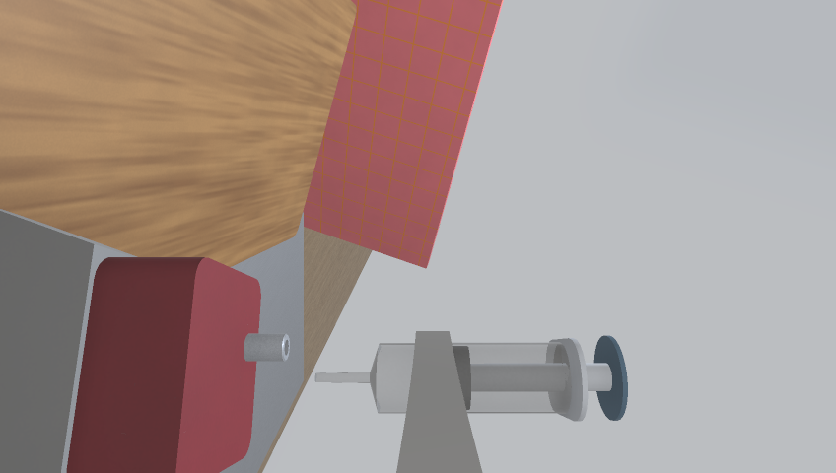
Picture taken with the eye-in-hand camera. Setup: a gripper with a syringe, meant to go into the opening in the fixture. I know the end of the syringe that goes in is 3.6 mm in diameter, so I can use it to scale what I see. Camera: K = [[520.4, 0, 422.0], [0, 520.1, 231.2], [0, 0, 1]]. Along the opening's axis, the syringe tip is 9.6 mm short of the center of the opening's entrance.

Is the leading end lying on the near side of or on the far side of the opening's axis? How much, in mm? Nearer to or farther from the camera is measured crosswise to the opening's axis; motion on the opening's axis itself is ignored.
Far side, 3 mm
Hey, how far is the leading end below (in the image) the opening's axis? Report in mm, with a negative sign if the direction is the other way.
10
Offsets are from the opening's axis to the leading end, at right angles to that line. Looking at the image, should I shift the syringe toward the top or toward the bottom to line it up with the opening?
Shift it toward the top of the image.
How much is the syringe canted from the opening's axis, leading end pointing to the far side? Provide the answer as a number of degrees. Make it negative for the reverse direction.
0
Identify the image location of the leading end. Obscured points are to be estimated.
x=315, y=377
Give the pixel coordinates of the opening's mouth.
x=286, y=347
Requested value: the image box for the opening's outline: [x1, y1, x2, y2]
[284, 339, 288, 355]
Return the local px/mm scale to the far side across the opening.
0.8
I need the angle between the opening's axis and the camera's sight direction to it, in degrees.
76 degrees
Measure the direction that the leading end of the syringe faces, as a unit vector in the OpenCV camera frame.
[-1.00, 0.00, 0.00]
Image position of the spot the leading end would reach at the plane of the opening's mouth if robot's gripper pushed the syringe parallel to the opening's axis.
x=286, y=377
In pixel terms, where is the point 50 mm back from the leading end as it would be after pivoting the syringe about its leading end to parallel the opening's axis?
x=467, y=377
